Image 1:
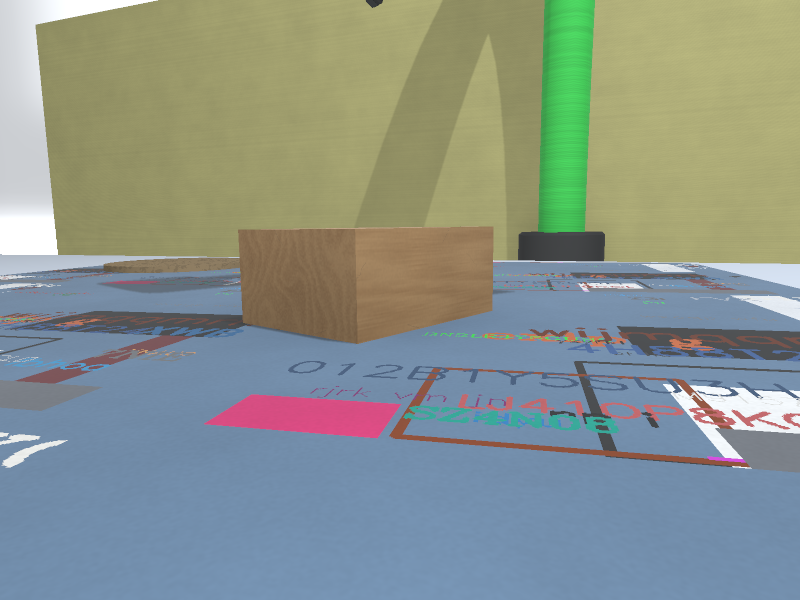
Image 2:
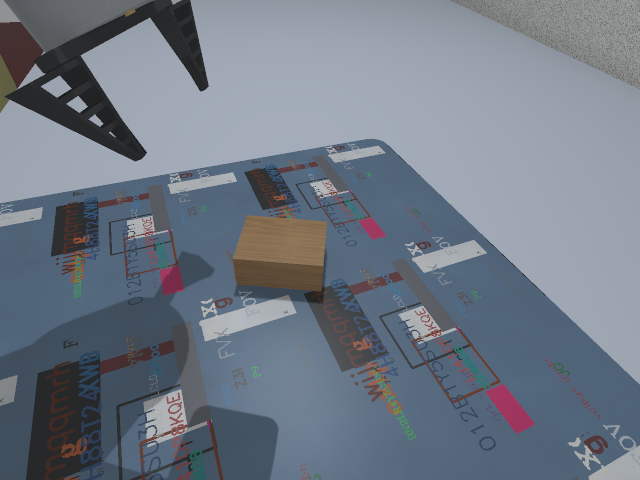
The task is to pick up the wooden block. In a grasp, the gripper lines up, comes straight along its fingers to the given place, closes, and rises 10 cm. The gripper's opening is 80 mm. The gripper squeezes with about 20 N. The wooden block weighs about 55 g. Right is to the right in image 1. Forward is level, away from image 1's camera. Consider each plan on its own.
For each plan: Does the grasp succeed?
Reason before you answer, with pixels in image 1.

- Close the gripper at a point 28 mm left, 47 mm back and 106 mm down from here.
Open fingertips: [304, 250] and [480, 258]
Their height above the table: 20 mm
Way in: clear.
The fingers overlap it by 10 mm from their tips.
Width at the pads: 49 mm
Once gripped, the pads press on it about 5° from head-on.
Weight: about 55 g
Center of mass: [373, 272]
The pads can hold that.
Answer: Yes.

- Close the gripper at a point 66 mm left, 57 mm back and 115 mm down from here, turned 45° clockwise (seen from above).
Open fingertips: [279, 275] and [206, 307]
Their height above the table: 11 mm
Way in: clear.
The fingers overlap it by 21 mm from their tips.
They meet a corner or a slope.
That's too steep for friction to hold.
Answer: No.

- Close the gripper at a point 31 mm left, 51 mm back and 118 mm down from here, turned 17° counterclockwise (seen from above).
Open fingertips: [271, 286] and [489, 298]
Their height above the table: 8 mm
Way in: clear.
The fingers overlap it by 23 mm from their tips.
Width at the pads: 52 mm
Once gripped, the pads press on it about 10° from head-on.
Weight: about 55 g
Center of mass: [373, 272]
The pads can hold that.
Answer: Yes.

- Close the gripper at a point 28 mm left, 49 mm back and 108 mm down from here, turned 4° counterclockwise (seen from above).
Open fingertips: [296, 258] and [484, 267]
Their height above the table: 17 mm
Way in: clear.
The fingers overlap it by 13 mm from their tips.
Width at the pads: 48 mm
Once gripped, the pads press on it head-on.
Weight: about 55 g
Center of mass: [373, 272]
The pads can hold that.
Answer: Yes.

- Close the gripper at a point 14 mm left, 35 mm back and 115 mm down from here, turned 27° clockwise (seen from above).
Open fingertips: [386, 270] and [470, 292]
Their height above the table: 10 mm
Way in: clear.
The fingers overlap it by 21 mm from their tips.
They meet a corner or a slope.
That's too steep for friction to hold.
Answer: No.
